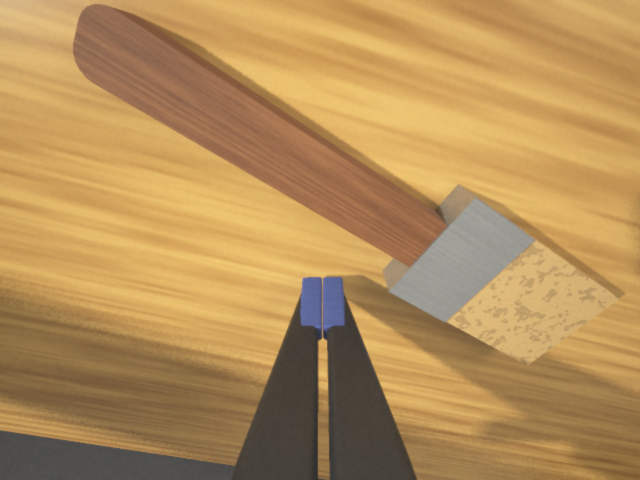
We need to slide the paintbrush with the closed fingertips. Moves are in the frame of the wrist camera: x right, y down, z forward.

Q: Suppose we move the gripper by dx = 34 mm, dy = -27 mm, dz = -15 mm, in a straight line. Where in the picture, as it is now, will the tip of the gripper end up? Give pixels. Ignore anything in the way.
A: (431, 204)

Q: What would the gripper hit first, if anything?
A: The paintbrush

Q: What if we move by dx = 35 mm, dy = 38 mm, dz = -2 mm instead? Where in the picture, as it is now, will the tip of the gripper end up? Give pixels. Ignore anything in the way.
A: (421, 391)
